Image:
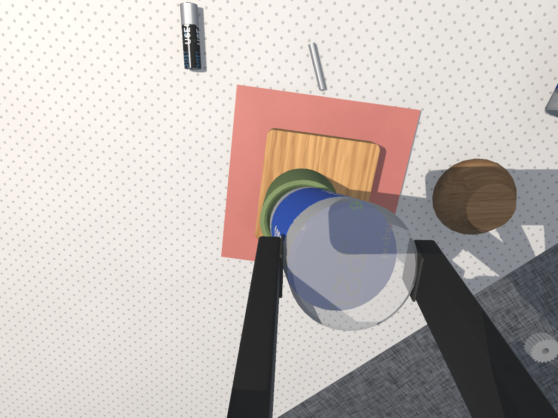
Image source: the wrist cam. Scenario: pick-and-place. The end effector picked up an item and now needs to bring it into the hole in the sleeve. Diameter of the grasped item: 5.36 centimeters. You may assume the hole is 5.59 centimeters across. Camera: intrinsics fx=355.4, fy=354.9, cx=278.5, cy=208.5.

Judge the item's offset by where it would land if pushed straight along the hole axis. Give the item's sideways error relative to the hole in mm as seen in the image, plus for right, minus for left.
+3 mm

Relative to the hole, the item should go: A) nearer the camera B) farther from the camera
B

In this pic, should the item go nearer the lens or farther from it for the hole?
Farther

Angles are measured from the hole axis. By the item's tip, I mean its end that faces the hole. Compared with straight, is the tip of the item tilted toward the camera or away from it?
The tip is tilted 10° away from the camera.

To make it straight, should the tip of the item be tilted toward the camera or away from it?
The tip should be tilted 10° toward the camera.

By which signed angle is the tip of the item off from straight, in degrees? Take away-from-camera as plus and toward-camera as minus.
+10°

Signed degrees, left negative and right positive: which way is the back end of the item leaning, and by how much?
+8°

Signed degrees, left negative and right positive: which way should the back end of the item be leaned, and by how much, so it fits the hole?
-8°

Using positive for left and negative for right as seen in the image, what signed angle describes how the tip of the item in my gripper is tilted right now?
8°
